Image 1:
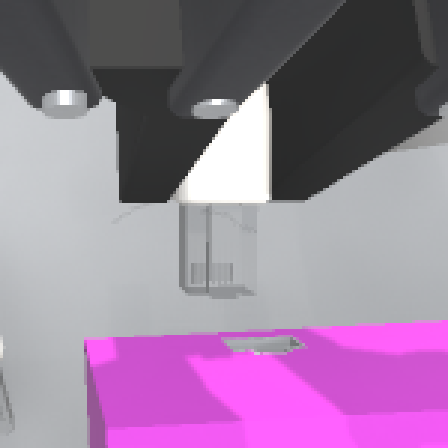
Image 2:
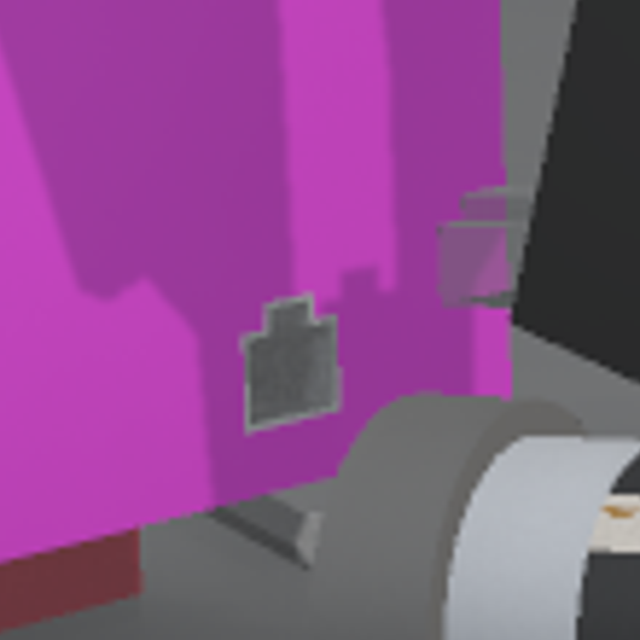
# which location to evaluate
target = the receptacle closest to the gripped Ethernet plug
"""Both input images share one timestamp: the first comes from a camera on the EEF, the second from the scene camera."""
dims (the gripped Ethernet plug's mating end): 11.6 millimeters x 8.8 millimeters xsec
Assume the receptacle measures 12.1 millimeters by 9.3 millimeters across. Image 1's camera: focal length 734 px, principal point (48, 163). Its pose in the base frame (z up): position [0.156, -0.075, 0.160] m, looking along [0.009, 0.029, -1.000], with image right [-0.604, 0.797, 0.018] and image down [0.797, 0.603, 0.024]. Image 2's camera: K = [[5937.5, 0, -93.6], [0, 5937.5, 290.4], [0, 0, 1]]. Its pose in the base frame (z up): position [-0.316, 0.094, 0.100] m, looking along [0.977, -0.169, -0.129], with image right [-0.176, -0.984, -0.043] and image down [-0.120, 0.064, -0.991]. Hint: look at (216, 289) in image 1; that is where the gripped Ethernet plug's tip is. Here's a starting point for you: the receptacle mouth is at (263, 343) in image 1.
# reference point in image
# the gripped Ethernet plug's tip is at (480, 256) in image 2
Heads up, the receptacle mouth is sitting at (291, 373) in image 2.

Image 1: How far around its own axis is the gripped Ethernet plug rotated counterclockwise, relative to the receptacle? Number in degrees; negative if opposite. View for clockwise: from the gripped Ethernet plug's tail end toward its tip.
0

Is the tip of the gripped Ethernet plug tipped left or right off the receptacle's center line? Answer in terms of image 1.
left

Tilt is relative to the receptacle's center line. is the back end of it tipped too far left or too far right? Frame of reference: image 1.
right

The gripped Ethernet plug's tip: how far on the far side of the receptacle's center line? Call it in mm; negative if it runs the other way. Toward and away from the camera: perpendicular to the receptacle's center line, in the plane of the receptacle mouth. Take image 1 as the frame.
-11.4

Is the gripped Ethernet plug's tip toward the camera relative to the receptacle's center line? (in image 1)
yes

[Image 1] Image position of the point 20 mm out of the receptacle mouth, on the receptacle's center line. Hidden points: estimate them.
(258, 234)

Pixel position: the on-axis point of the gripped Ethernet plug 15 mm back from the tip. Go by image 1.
(217, 201)

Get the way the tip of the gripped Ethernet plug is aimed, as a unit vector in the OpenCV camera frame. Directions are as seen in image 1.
[0.00, 1.00, 0.05]

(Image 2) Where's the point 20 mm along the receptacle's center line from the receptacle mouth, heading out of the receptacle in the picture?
(491, 387)

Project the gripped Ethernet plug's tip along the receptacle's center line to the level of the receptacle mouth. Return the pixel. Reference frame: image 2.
(359, 249)

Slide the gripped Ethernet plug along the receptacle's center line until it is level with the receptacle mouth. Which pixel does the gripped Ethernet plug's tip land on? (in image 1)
(219, 361)

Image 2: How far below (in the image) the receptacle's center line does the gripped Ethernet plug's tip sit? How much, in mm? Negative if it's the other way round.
-10.7

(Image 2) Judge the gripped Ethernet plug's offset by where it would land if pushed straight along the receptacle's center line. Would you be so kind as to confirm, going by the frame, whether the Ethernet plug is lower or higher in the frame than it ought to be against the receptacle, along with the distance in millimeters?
Higher, 10.7 mm
